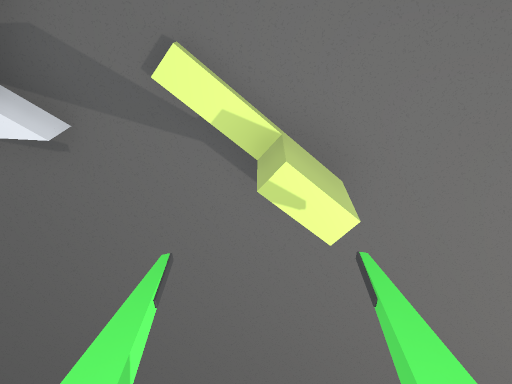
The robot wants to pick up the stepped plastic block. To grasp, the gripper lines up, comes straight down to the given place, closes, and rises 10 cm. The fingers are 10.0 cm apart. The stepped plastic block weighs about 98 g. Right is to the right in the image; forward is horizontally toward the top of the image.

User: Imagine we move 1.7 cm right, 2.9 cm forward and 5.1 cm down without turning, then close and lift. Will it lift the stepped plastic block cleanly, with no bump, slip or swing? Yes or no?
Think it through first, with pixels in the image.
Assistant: Open fingertips: (213, 168) and (370, 166)
Their height above the table: 3.4 cm
Way in: clear.
The fingers overlap it by 1.9 cm from their tips.
They meet a corner or a slope.
That's too steep for friction to hold.
Answer: No

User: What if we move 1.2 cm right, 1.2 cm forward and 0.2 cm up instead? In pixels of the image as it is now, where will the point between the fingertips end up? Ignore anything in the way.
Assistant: (287, 241)

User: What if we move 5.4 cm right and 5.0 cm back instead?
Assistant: (350, 317)

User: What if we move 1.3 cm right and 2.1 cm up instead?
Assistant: (291, 284)

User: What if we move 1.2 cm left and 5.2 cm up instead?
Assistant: (235, 342)
